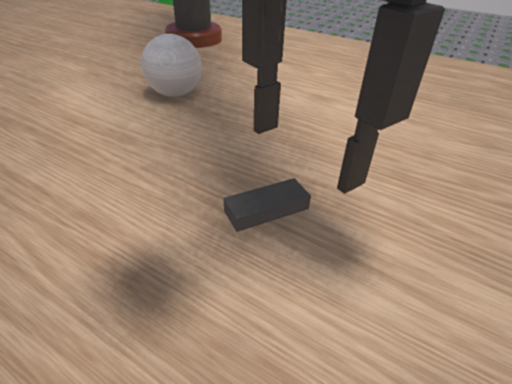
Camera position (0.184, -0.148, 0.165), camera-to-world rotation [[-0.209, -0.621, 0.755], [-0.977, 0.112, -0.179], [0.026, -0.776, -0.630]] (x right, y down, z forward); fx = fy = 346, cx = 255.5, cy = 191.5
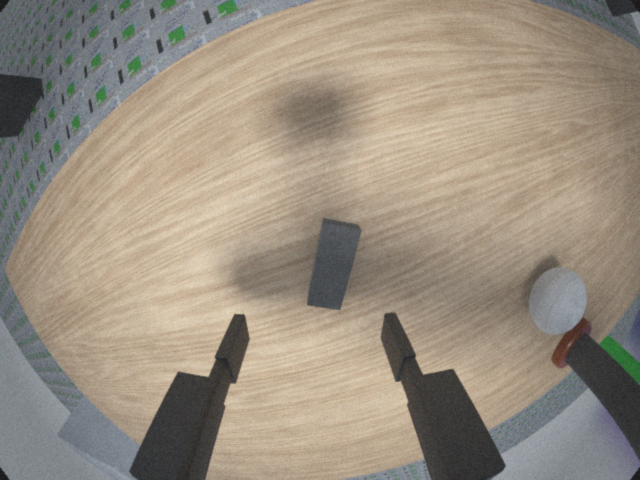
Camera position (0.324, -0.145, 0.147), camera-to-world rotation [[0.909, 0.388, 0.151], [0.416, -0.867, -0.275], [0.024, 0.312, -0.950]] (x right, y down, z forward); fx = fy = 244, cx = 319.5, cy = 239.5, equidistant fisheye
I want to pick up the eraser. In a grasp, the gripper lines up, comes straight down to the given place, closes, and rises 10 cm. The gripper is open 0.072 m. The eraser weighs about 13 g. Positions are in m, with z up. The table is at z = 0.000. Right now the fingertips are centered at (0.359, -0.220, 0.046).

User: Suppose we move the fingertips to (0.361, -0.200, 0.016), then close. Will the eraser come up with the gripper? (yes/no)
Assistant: no
